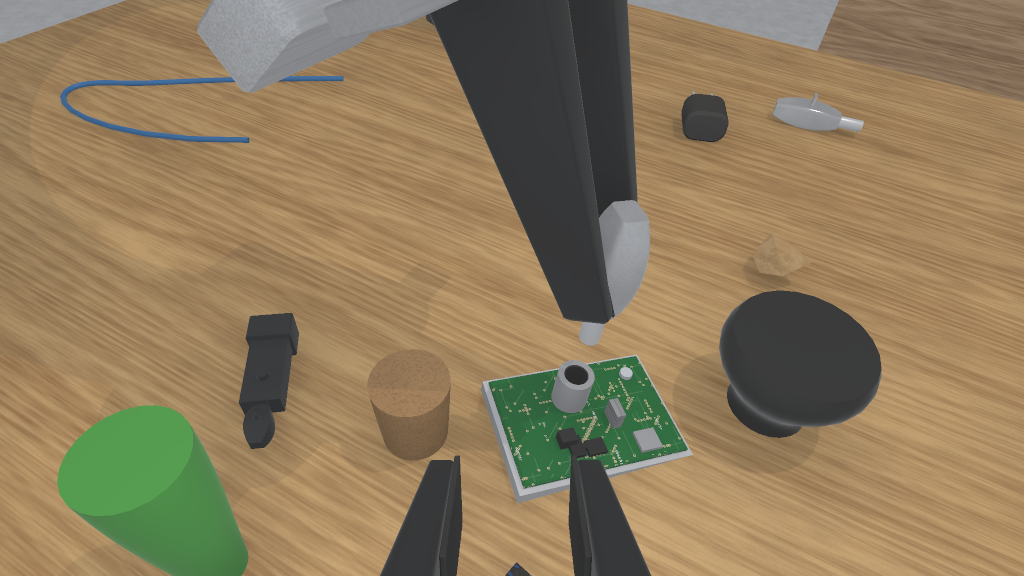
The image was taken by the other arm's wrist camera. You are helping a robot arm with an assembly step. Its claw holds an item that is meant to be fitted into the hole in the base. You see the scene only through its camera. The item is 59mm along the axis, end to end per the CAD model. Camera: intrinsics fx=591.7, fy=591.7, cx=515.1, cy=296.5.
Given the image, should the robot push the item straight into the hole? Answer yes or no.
Yes. It's lined up and straight, so slide it straight in.
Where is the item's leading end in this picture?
(588, 337)
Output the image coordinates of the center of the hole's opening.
(576, 374)
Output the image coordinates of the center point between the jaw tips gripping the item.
(604, 295)
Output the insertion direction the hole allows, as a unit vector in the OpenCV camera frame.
[-0.13, 0.70, 0.70]
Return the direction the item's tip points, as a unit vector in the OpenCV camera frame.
[-0.12, 0.70, 0.70]
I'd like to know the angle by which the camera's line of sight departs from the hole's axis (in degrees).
40°
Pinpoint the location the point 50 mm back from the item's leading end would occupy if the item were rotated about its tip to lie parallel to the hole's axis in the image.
(623, 233)
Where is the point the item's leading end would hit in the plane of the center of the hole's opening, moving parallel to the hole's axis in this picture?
(576, 374)
